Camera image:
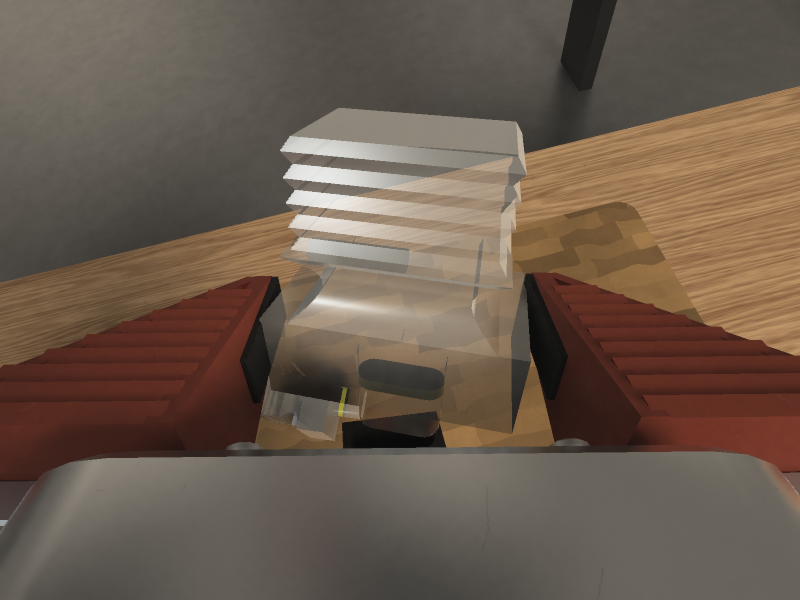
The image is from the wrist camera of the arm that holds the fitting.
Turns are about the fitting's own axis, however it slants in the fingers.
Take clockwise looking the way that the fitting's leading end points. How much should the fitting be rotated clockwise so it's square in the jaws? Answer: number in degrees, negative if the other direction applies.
-12

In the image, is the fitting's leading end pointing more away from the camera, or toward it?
Away

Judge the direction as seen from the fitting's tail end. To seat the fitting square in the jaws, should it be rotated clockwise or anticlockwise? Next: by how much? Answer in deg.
Anticlockwise, 12°

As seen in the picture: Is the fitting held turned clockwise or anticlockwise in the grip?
Clockwise

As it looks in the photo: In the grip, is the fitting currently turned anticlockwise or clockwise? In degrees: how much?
Clockwise, 12°
